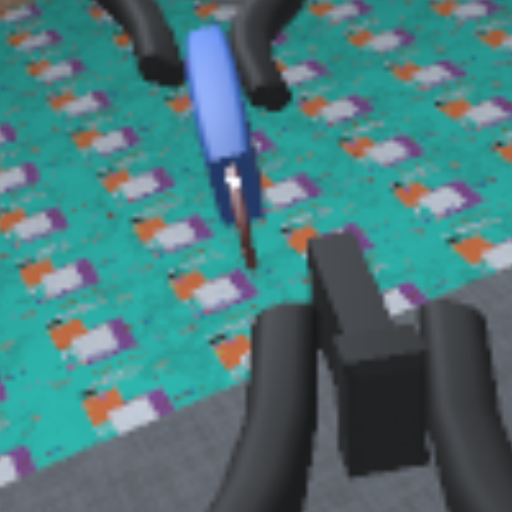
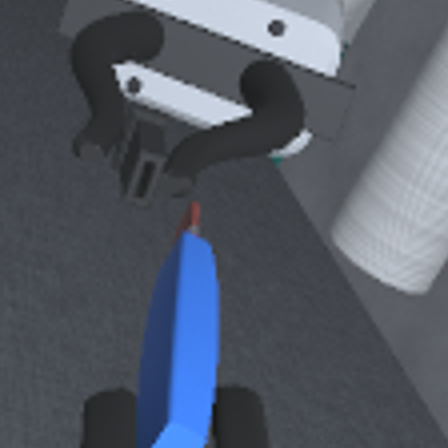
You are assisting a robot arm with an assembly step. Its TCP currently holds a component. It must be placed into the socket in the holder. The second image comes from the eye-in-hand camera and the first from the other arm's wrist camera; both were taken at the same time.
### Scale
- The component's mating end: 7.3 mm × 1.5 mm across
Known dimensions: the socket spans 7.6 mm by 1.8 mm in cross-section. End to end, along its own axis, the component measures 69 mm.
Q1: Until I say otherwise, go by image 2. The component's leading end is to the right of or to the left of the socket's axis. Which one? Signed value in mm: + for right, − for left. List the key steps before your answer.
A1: Tip at (187, 210), socket at (144, 180)
Gap along the axis ≈ 6.6 mm
Pushed straight in, it lands at (185, 196)
Its miss has a component of 38.0 px right
Scale that way ≈ 5.1 px/mm
Offset = 38.0 / 5.1 = 7.5 mm
Answer: 7.5

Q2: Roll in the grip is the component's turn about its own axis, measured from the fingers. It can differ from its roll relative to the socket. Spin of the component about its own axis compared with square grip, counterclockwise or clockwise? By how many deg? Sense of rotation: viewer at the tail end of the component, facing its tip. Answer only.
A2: Clockwise, 30°

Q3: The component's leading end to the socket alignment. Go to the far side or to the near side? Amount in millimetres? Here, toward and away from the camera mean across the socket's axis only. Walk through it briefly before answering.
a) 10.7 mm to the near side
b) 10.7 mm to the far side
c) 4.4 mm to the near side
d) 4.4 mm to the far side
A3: Image 2: tip at (187, 210), socket at (144, 180)
Image 1: tip at (249, 256), socket at (331, 273)
Let g be the gap along the axis, d the offset away from image 2's camera, and s the offset to the right in image 2
s ≈ 7.4 mm
In image 2 it looks 6.2 mm out along the axis: 0.37 g + 0.93 d - 0.04 s = 6.2
In image 1 it looks 5.5 mm out along the axis: 0.6 g - 0.58 d + 0.55 s = 5.5
Solving: g = 6.6 mm, d = 4.4 mm
Answer: c

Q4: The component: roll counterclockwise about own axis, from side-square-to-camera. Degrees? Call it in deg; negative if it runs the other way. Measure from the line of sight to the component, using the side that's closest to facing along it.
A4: -25

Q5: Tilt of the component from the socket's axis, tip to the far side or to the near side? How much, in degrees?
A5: Near side, 4°

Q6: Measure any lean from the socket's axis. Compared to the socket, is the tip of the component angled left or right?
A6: Right.

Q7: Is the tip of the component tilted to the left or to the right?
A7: The tip is tilted to the right.
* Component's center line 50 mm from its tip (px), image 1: (218, 99)
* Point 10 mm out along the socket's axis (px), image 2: (146, 201)
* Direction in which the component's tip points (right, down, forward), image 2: [0.12, -0.29, 0.95]
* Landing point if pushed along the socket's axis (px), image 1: (259, 288)

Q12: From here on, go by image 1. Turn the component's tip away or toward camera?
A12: away

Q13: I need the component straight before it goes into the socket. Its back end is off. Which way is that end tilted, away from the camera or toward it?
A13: Away from the camera.
